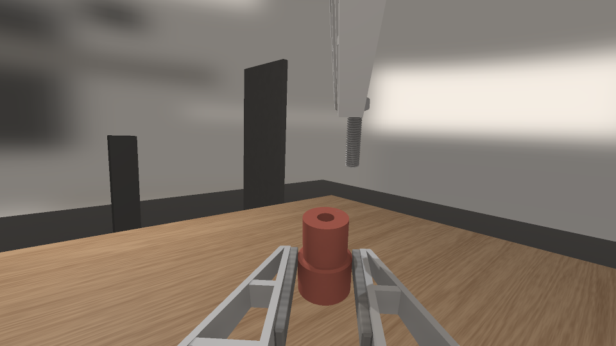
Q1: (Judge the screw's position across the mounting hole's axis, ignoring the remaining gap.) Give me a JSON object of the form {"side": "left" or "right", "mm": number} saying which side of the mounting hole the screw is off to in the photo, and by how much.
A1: {"side": "right", "mm": 6.7}
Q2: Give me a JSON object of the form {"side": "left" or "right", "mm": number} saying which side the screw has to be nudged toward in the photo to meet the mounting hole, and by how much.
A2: {"side": "left", "mm": 6.7}
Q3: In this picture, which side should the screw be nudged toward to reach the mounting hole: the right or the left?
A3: It should be nudged toward the left.
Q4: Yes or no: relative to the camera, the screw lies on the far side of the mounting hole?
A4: Yes
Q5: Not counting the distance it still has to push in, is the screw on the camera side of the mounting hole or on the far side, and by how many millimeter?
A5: On the far side, 6.3 mm.
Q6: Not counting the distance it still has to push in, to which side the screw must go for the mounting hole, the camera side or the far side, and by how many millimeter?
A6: To the camera side, 6.3 mm.
